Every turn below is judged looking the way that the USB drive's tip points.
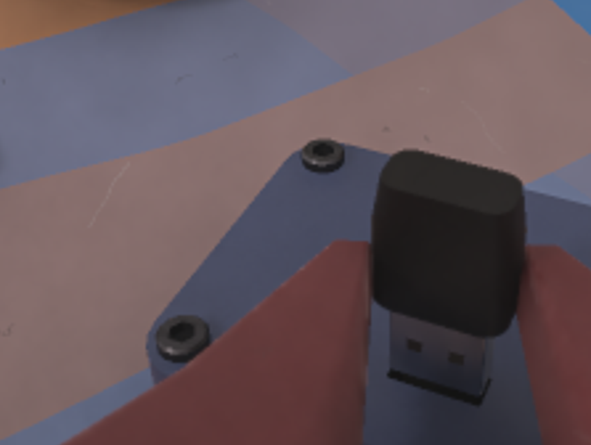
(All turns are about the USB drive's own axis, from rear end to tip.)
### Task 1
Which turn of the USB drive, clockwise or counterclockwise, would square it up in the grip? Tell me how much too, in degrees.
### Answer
counterclockwise, 20.9 deg
